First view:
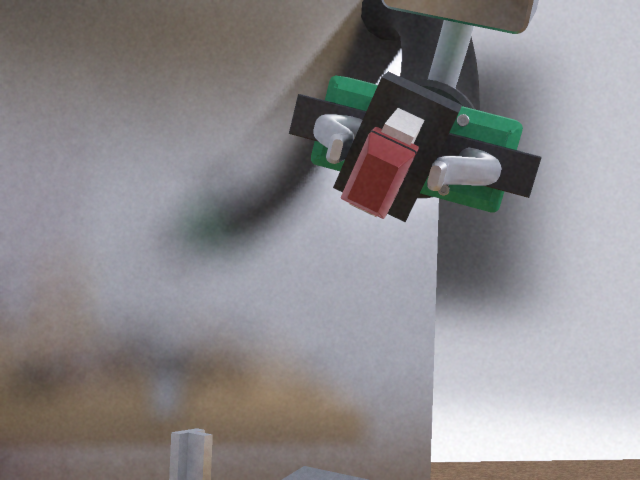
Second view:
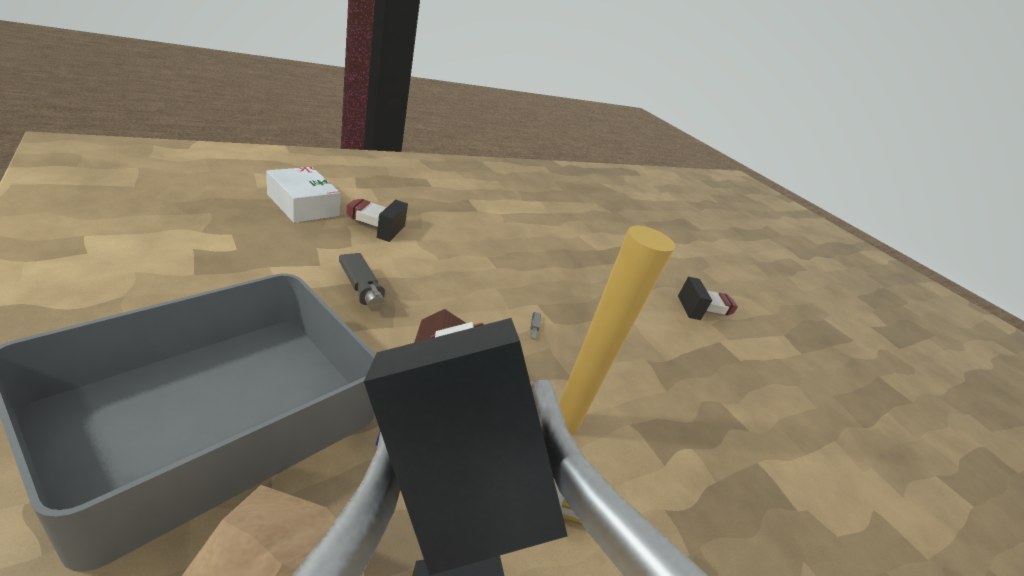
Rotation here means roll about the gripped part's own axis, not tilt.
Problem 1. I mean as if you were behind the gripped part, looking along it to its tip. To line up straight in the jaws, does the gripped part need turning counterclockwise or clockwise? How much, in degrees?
clockwise, 11°
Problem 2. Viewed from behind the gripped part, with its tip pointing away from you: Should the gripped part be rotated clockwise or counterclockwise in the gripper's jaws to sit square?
clockwise
